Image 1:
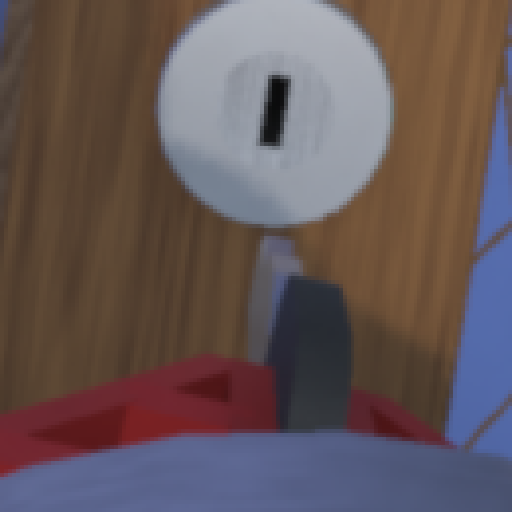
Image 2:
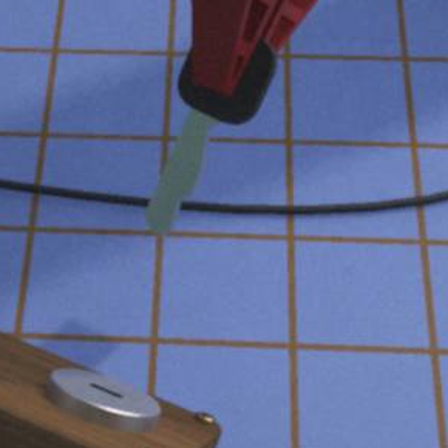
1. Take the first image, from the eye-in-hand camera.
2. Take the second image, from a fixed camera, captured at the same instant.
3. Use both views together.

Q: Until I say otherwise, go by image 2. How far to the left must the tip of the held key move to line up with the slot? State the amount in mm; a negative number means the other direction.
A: -1
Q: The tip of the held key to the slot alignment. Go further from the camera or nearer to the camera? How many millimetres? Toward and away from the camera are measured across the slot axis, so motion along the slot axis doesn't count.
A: 0 mm
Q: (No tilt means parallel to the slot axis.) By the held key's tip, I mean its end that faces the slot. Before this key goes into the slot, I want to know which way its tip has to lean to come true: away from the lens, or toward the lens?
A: Toward the lens
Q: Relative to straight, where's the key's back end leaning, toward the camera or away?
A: It's leaning toward the camera.
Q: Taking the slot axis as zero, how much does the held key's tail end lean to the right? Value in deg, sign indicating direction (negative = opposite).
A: 5
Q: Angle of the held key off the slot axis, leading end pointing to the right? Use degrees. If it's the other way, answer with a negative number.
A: -5
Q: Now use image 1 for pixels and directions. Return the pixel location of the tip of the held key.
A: (271, 259)
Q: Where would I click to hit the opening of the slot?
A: (274, 110)
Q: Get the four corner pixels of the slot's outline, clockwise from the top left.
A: (269, 73), (291, 77), (280, 148), (258, 144)
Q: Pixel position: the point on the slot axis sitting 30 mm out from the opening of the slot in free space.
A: (273, 204)
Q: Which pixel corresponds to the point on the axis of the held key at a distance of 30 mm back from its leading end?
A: (281, 389)
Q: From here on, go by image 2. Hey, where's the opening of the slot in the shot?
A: (106, 390)
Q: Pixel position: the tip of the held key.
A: (156, 232)
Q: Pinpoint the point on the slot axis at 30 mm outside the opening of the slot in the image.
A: (143, 280)
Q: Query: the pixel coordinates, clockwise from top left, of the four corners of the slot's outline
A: (88, 385), (92, 383), (123, 396), (120, 398)
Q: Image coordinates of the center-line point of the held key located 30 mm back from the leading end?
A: (207, 117)
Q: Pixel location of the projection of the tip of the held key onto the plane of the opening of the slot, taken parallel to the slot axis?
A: (104, 389)
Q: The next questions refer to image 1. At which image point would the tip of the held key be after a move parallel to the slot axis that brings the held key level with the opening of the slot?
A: (274, 115)
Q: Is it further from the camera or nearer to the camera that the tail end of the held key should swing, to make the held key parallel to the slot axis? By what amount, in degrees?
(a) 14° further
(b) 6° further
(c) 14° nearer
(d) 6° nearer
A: b
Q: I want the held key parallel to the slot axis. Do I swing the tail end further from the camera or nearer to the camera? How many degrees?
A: further, 6°
